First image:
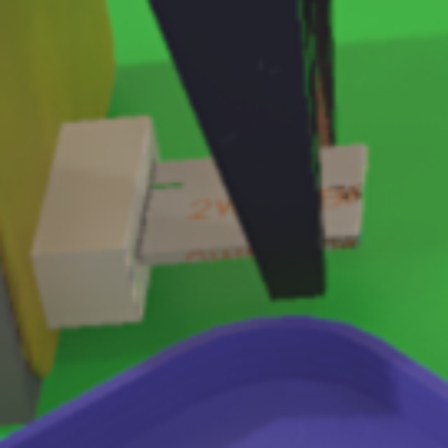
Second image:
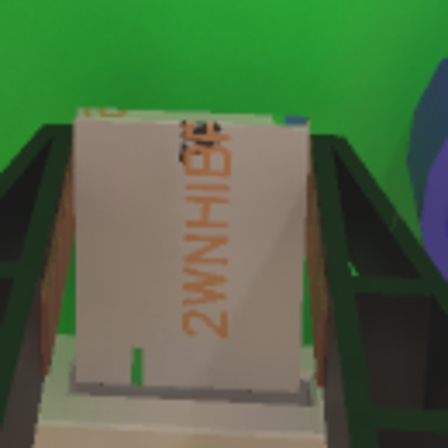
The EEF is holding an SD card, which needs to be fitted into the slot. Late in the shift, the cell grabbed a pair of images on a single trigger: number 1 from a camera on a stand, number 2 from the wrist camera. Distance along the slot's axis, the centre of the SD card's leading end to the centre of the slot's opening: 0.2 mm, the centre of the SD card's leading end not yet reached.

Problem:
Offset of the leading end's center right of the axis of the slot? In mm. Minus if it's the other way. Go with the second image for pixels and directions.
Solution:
-0.6
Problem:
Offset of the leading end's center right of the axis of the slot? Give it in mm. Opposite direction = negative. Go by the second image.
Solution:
-0.6
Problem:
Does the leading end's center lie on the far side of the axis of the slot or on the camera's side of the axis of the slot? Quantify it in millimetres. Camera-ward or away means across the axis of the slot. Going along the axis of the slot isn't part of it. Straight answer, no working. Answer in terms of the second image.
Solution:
camera's side, 0.1 mm
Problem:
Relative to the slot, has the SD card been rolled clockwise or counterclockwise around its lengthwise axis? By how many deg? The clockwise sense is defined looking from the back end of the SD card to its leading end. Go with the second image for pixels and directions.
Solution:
0°
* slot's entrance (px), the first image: (146,216)
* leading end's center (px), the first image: (148,213)
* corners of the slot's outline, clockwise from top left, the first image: (153,158), (158,178), (139,276), (135,255)
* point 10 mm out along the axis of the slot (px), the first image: (213,210)
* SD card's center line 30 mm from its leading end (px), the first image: (349,195)
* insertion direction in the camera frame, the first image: [-0.99, 0.06, 0.14]
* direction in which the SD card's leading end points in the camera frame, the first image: [-0.99, 0.07, 0.14]
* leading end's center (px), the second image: (187,381)
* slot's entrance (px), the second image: (192,382)
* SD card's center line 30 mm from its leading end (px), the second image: (191,134)
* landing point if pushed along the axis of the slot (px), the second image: (187,382)
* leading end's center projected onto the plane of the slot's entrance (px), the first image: (147,213)
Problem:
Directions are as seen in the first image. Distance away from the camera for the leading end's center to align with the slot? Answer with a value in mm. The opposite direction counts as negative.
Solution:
-0.4
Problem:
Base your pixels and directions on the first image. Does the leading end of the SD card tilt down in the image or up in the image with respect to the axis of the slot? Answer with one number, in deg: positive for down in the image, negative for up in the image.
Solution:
0
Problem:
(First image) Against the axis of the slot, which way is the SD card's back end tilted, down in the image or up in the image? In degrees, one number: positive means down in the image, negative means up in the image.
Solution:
0
